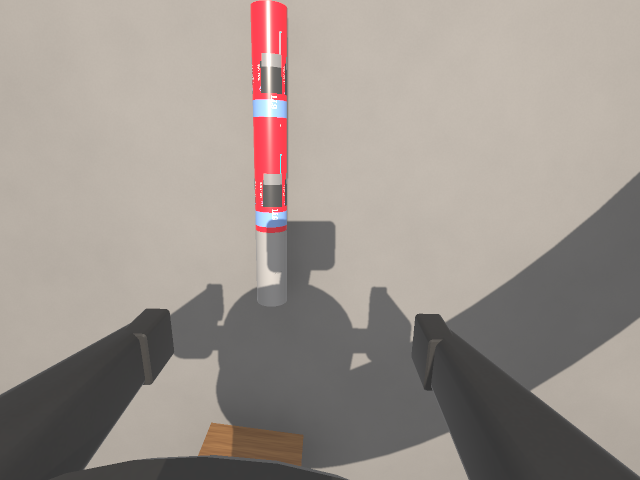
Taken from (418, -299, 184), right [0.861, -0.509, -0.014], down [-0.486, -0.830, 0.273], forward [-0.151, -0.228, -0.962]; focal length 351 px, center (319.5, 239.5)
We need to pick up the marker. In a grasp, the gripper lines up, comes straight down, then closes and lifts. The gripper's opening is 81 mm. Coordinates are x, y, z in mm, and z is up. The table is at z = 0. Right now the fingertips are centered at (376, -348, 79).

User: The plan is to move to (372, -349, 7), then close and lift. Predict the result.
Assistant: It's held firmly, and lifts cleanly.
